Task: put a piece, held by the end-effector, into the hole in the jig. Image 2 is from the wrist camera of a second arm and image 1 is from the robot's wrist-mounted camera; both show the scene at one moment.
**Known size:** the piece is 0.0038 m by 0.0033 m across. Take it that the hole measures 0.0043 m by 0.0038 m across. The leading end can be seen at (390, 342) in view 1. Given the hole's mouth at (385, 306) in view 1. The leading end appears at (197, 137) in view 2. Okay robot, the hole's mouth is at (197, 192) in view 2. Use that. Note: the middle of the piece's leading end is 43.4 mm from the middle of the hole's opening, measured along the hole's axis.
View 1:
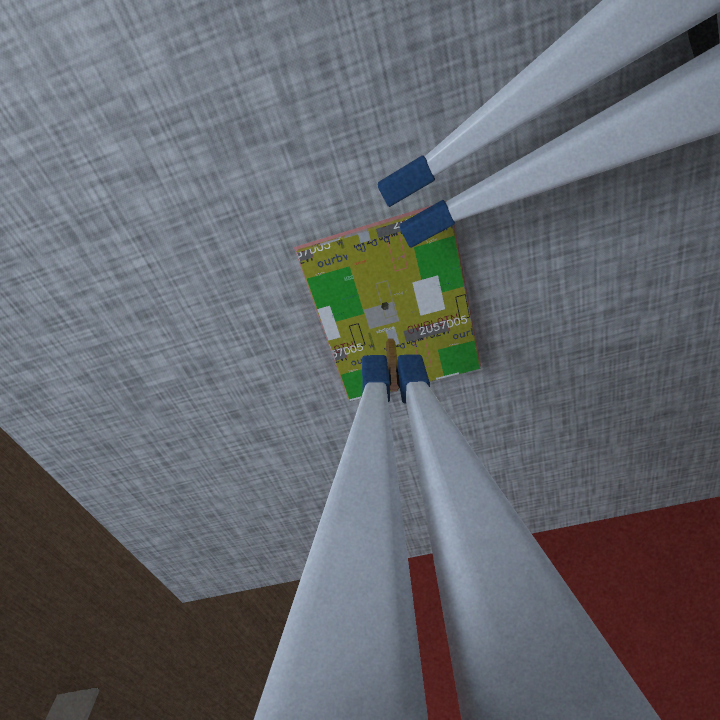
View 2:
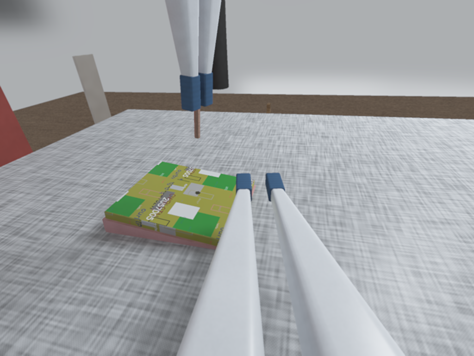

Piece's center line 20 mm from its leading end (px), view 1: (392, 366)
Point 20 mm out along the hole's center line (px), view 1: (387, 320)
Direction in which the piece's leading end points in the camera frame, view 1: [0.03, -0.47, 0.88]
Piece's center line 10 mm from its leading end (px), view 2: (197, 122)
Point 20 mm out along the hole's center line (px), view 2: (197, 169)
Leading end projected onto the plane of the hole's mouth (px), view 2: (197, 192)
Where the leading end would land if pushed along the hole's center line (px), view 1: (385, 306)
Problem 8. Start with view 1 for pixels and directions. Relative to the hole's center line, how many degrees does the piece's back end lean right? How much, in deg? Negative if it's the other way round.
-1.5
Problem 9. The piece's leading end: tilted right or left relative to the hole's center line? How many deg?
Right, 1.5°
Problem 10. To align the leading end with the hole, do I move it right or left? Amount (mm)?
Left, 0.2 mm
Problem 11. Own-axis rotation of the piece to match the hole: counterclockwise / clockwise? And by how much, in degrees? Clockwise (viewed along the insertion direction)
Can't tell exactly from this view: somewhere between 6.0° counterclockwise and 38.0° counterclockwise. A closer look or another angle would help.
